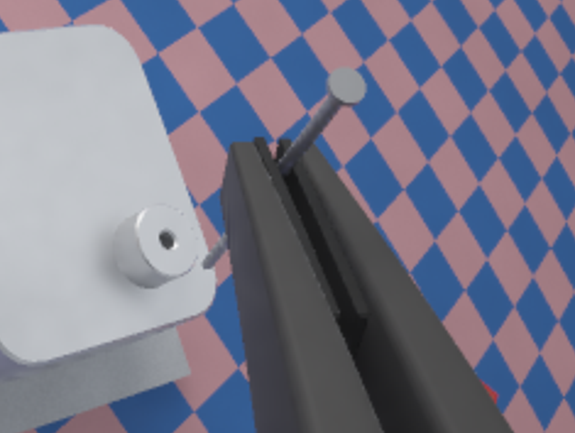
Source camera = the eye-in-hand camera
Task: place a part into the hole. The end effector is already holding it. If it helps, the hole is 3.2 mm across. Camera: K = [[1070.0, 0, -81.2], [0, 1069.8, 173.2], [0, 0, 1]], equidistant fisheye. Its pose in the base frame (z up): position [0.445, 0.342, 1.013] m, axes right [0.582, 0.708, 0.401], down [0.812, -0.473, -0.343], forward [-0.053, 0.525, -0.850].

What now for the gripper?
Tilt the part's rear end 11° toward the bottom of the picture and 22° away from the viewer, pivoting on its tip. Shift the part 7.1 mm toward the top of the picture and 7.1 mm away from the viewer. Then slide it straight in.

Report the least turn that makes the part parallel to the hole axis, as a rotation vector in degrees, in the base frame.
[-18, 15, 0]

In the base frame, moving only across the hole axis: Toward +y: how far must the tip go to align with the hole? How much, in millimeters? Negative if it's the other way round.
8.5

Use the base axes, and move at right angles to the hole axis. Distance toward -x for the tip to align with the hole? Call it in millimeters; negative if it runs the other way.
5.3

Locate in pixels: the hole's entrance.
x=168, y=239

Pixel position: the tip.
x=203, y=268

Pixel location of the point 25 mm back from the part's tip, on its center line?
x=245, y=217

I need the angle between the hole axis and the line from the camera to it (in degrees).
41

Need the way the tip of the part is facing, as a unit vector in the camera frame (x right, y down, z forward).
[0.00, 0.38, 0.93]

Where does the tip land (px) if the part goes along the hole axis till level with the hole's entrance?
x=157, y=289

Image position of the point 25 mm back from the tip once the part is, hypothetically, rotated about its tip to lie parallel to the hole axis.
x=306, y=222
